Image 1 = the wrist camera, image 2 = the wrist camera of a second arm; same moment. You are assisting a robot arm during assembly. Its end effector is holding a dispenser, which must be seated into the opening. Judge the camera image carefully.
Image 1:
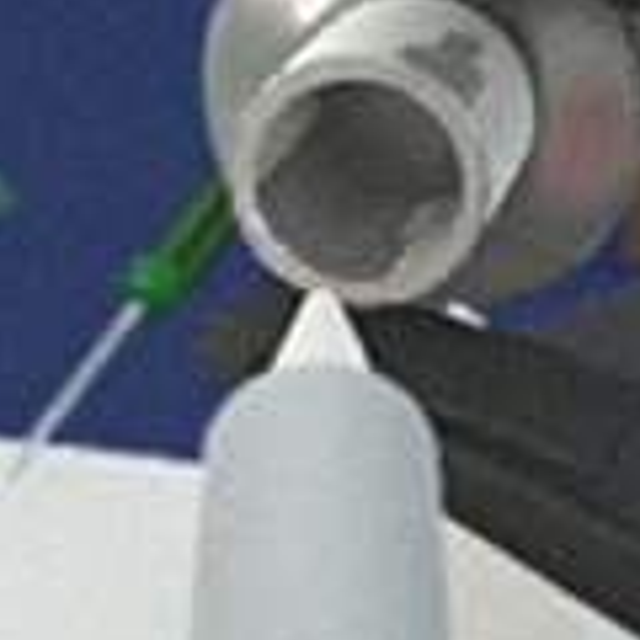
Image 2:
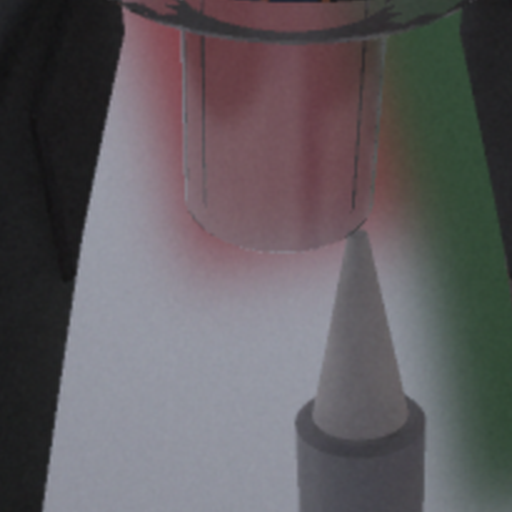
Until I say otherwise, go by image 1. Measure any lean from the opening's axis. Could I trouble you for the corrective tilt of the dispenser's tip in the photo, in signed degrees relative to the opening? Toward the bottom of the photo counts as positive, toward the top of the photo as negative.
+7°

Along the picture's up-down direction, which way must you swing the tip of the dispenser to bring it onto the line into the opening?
Downward

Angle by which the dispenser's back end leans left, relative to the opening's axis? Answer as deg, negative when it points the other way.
-12

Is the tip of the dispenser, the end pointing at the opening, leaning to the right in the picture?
No

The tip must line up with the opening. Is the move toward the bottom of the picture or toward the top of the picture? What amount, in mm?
7.9 mm up
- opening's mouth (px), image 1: (357, 182)
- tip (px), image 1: (322, 304)
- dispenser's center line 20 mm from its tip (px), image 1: (320, 442)
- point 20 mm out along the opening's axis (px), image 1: (292, 265)
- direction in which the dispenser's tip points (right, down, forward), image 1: [0.00, -0.65, 0.76]
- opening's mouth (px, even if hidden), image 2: (279, 196)
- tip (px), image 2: (357, 233)
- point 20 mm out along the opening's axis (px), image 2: (275, 342)
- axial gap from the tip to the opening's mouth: 4.1 mm
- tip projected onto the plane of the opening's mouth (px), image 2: (360, 201)
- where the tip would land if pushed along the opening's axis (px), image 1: (334, 286)
